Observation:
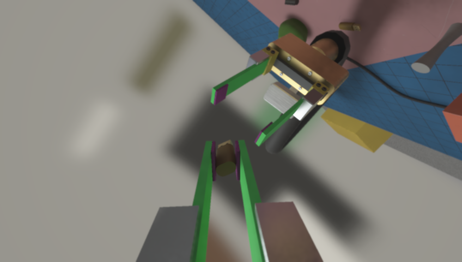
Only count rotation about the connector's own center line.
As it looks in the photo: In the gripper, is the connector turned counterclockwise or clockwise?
counterclockwise
